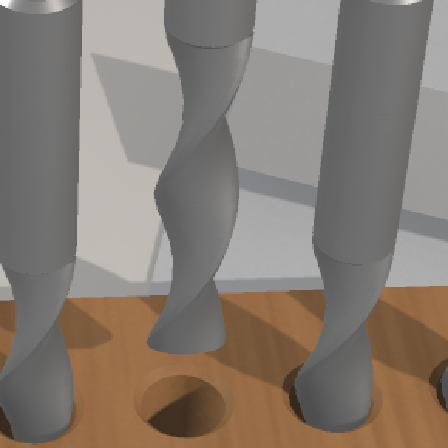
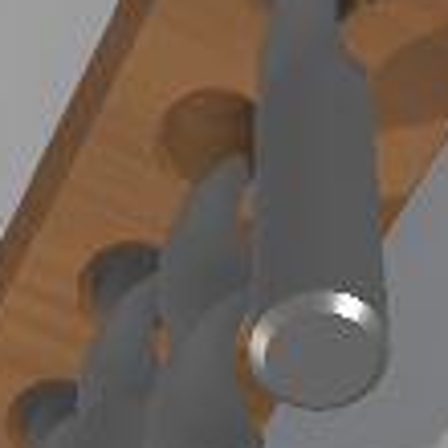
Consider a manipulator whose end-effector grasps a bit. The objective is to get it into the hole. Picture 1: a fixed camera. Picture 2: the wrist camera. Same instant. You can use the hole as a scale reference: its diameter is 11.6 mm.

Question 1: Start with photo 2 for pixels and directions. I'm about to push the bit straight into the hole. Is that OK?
Yes. It's lined up and straight, so slide it straight in.
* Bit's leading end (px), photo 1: [185, 341]
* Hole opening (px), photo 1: [183, 400]
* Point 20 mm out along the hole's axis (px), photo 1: [191, 293]
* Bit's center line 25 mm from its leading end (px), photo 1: [196, 198]
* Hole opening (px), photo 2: [219, 147]
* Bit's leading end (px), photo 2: [216, 195]
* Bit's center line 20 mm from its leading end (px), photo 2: [211, 297]
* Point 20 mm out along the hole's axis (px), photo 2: [214, 240]
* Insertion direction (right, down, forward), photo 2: [0.04, -0.66, 0.75]
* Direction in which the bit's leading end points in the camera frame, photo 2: [0.04, -0.66, 0.75]
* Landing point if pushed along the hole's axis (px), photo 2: [219, 144]
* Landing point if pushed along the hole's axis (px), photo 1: [181, 401]
